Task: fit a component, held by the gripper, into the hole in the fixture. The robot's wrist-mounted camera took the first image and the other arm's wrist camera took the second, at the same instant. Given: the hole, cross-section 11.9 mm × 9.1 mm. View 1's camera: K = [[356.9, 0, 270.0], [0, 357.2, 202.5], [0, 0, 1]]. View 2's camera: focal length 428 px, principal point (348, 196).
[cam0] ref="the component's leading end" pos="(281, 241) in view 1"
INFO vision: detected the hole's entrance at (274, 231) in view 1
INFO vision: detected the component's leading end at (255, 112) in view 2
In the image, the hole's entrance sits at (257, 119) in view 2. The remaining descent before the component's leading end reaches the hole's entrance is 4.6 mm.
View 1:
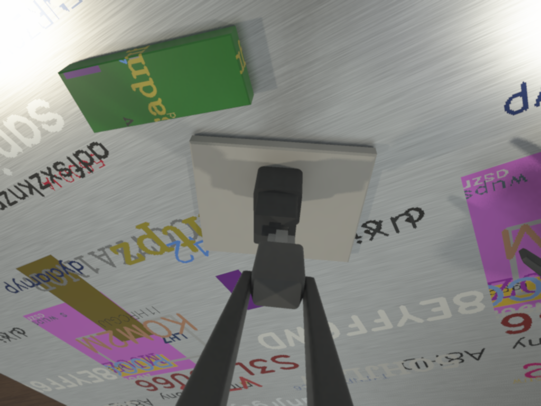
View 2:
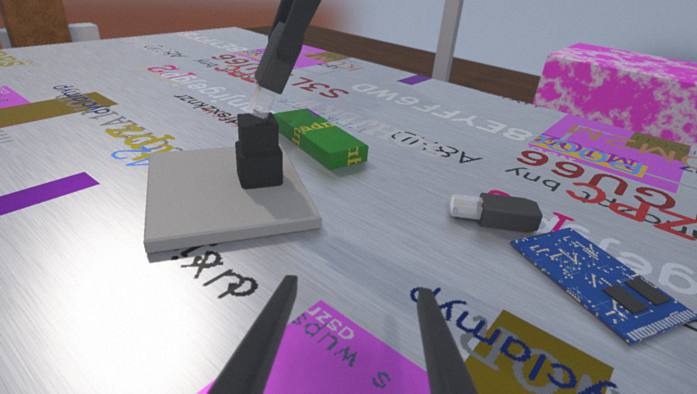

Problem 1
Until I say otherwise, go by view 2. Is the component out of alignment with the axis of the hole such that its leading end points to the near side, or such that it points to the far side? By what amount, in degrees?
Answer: 4 degrees to the near side

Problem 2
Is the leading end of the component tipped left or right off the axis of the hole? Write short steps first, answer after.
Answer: Leading end at (255, 112)
30 mm back along its center line: (279, 56)
If it were straight, that would be at (253, 51)
The difference has a component of 26.7 px right
At about 2.16 px/mm, that's 26.7 / 2.16 = 12.4 mm
Its tail end leans asin(12.4 / 30) = 24° that way, so its leading end points left
Answer: Left

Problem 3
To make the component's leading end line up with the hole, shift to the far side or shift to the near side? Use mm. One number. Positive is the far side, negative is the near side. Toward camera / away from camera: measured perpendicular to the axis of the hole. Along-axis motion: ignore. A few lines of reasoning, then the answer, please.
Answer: View 2: leading end at (255, 112), hole at (257, 119)
View 1: leading end at (281, 241), hole at (274, 231)
Let g be the gap along the axis, d the offset away from view 2's camera, and s the offset to the right in view 2
s ≈ -0.8 mm
In view 2 it looks 3.1 mm out along the axis: 0.94 g + 0.35 d = 3.1
In view 1 it looks 3.4 mm across the axis (right is positive): -0.99 d + 0.12 s = 3.4
Solving: g = 4.6 mm, d = -3.5 mm
Answer: 3.5

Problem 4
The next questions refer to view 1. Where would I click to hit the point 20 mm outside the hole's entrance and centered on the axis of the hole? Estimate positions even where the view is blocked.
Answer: (270, 266)

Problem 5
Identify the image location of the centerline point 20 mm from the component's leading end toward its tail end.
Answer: (279, 261)

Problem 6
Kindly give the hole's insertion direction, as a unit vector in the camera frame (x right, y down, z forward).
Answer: [0.08, -0.65, 0.75]

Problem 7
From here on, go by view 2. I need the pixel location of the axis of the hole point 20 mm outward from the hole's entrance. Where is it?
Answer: (255, 80)

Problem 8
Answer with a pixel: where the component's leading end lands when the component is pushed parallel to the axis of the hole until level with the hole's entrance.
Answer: (255, 121)

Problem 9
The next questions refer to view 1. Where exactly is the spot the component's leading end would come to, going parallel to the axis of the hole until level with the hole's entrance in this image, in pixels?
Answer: (281, 233)

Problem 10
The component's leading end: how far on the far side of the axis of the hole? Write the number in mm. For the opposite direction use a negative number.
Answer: 1.2

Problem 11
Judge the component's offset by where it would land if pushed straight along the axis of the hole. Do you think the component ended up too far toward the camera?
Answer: No

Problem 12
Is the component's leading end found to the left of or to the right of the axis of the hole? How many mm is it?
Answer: 3.4 mm right

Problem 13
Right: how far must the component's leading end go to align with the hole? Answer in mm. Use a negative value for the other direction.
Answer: -3.4
